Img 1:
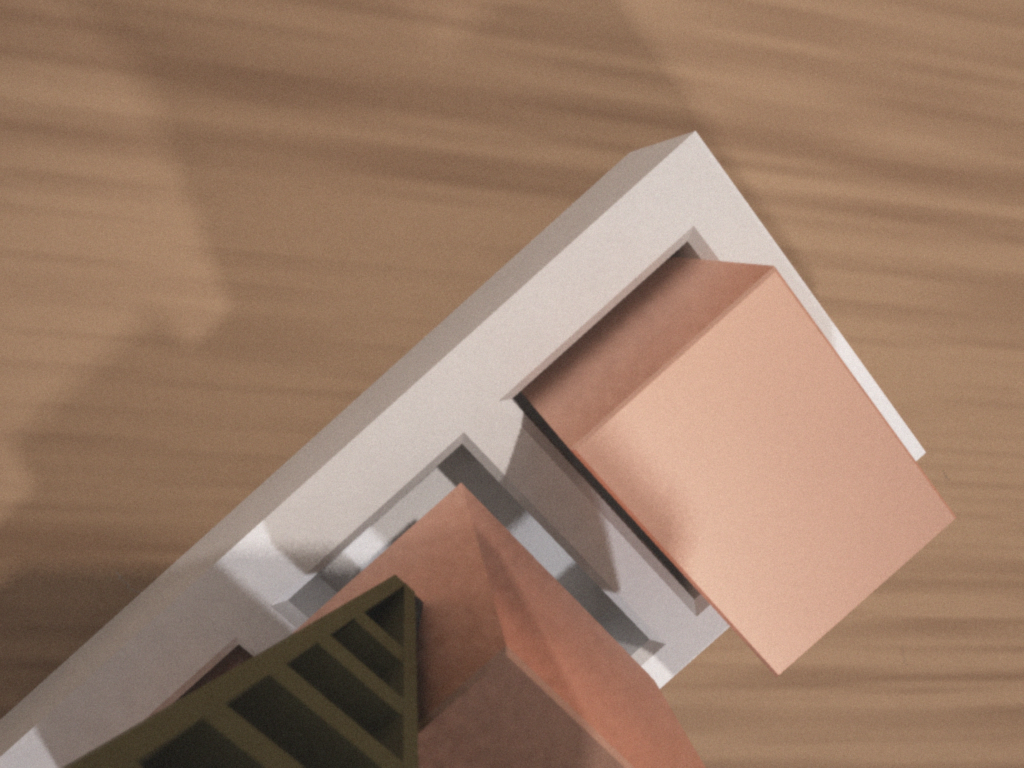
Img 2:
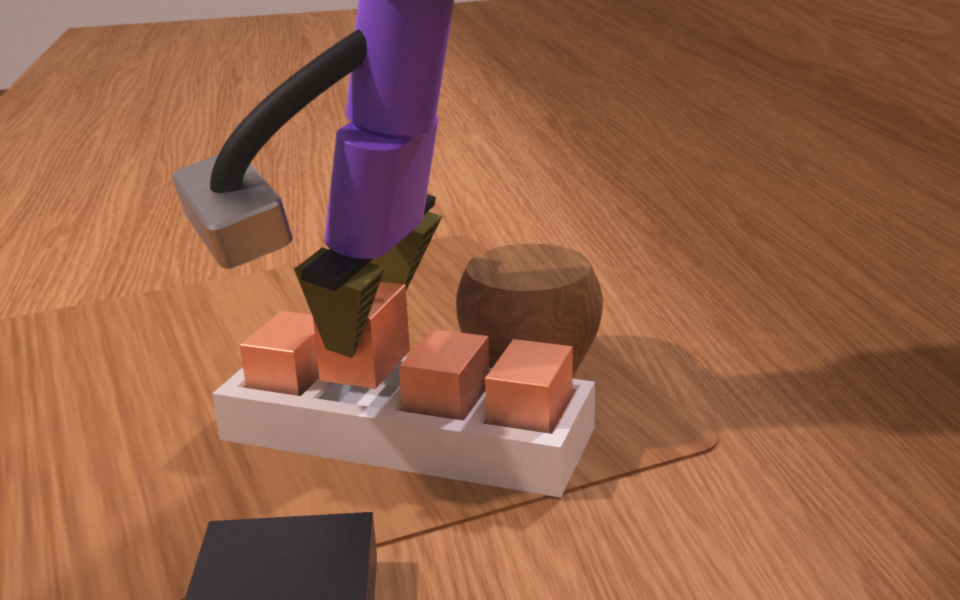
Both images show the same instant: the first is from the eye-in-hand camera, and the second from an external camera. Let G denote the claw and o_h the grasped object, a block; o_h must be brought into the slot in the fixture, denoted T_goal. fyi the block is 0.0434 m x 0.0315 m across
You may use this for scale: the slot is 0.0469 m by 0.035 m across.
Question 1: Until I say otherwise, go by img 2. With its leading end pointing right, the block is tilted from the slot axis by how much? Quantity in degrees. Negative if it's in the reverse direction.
-0.3
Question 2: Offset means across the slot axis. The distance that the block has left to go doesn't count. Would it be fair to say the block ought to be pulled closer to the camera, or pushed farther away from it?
pushed
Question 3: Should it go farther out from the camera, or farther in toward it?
Farther out from the camera, 1.3 mm.
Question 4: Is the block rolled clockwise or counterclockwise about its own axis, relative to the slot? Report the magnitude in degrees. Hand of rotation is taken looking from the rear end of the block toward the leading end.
0.0 degrees
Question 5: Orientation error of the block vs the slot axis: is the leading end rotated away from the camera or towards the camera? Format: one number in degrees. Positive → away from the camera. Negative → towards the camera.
0.3
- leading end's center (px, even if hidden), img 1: (479, 658)
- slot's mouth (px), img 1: (479, 626)
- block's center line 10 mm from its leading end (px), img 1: (489, 703)
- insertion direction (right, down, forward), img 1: [-0.16, -0.20, 0.97]
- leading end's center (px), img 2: (365, 365)
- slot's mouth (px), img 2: (367, 380)
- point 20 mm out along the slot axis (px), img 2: (364, 346)
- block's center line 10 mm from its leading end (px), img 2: (364, 348)
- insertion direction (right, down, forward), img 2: [0.04, 0.91, 0.41]
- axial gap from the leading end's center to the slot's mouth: 9.2 mm
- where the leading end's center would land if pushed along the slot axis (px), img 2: (367, 381)
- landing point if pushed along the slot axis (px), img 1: (472, 623)
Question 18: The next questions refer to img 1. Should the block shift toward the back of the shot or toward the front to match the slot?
Toward the back
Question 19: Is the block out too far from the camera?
No
